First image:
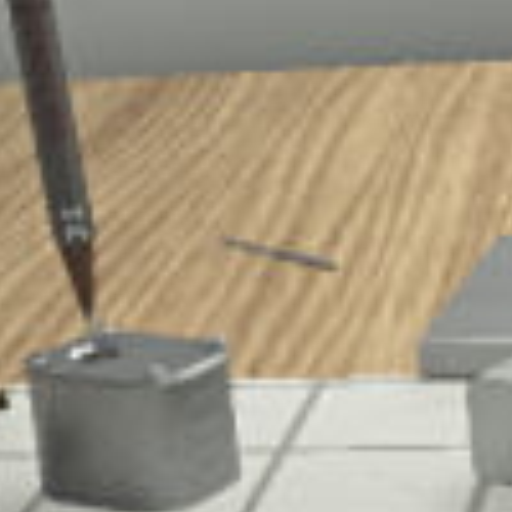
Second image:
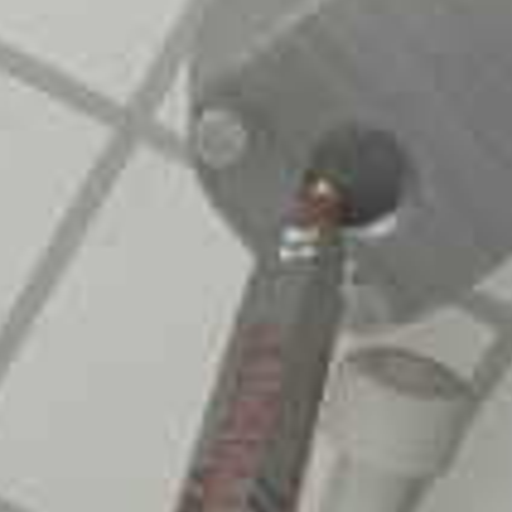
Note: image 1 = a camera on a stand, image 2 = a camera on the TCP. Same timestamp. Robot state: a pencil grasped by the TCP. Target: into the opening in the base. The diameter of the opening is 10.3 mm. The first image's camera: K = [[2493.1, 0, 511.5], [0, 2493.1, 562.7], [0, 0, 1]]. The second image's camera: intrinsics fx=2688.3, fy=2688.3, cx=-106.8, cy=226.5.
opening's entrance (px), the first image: [95, 352]
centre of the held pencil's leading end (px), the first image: [93, 337]
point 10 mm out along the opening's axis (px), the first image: [90, 310]
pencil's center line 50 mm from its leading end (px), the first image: [51, 115]
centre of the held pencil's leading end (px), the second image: [324, 185]
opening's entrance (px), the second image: [356, 183]
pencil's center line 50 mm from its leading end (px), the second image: [266, 394]
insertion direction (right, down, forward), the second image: [0.10, -0.34, 0.94]
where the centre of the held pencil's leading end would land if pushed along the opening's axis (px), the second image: [323, 177]
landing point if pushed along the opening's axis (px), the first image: [94, 348]
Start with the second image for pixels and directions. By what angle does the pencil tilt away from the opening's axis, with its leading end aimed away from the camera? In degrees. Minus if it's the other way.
-0.5
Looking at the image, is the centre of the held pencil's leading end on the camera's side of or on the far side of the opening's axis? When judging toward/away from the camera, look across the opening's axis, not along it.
camera's side
